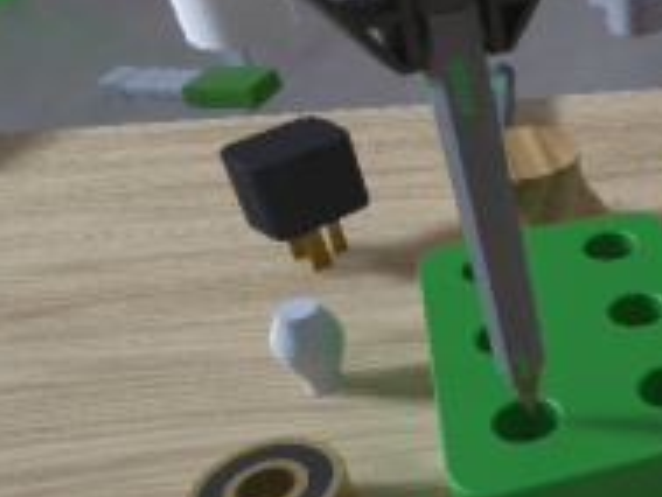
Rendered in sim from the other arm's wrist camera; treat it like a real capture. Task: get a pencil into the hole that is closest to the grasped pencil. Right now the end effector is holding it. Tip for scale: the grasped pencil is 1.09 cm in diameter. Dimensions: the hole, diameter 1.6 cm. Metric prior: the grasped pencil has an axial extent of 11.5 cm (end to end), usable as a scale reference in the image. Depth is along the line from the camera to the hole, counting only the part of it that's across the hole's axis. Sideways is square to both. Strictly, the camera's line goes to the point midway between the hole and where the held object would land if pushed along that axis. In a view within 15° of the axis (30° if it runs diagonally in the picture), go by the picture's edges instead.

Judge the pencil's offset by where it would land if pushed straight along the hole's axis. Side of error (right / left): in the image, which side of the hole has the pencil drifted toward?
Right
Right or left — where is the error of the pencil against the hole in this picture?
Right
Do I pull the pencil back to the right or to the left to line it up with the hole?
left
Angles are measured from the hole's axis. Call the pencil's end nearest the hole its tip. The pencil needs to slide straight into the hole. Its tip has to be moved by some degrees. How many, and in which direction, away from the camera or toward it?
8 degrees, toward the camera.
